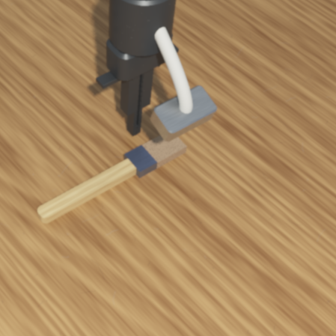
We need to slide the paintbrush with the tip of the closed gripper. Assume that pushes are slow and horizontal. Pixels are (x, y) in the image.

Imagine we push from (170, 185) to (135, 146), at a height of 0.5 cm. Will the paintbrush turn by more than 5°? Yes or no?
Yes
